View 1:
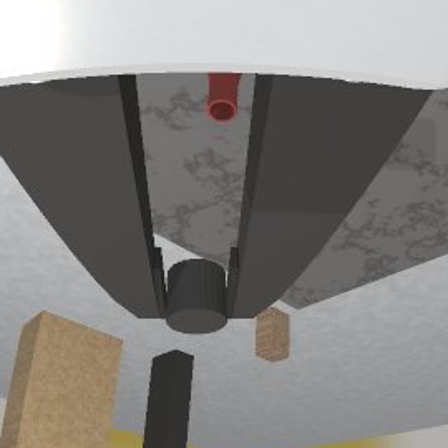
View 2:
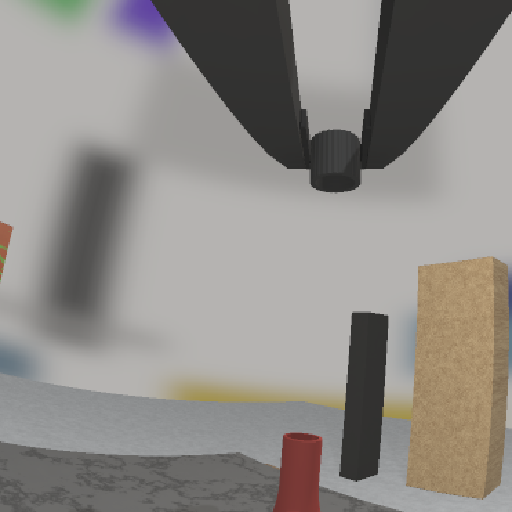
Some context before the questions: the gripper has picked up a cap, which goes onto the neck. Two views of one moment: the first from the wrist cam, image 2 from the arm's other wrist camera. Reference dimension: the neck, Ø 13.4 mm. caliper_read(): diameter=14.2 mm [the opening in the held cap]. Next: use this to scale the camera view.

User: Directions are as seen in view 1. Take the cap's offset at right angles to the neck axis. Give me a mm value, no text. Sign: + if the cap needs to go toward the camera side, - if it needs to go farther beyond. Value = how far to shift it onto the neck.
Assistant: -8.2
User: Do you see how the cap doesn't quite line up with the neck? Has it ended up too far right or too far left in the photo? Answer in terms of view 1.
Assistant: It's ended up too far left.
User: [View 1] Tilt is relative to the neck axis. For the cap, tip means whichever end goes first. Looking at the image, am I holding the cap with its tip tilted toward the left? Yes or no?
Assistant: Yes
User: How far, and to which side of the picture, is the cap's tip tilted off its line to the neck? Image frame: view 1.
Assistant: 4° to the left
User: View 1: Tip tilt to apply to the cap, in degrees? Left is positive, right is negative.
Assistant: -4°
